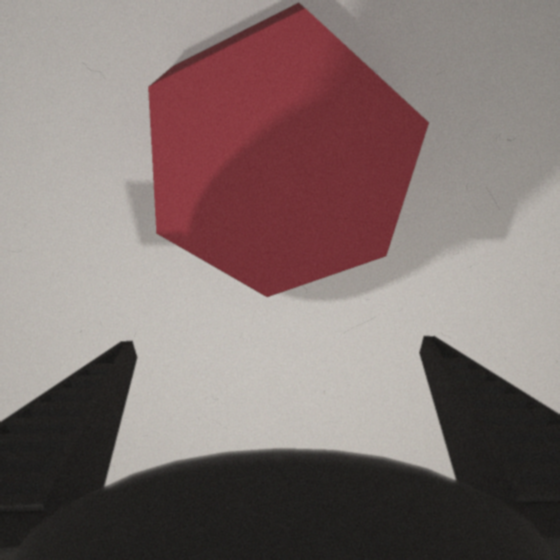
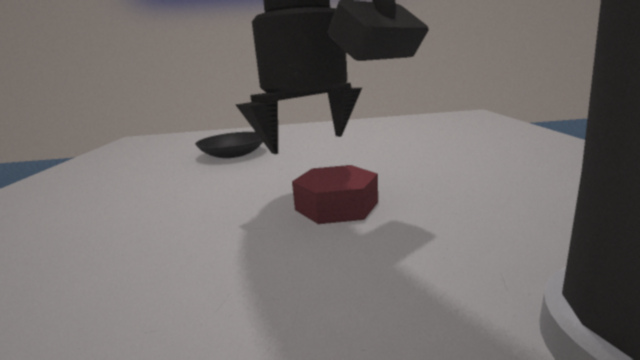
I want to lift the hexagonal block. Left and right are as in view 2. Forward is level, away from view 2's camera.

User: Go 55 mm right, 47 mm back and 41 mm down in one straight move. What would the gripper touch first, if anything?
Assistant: The hexagonal block
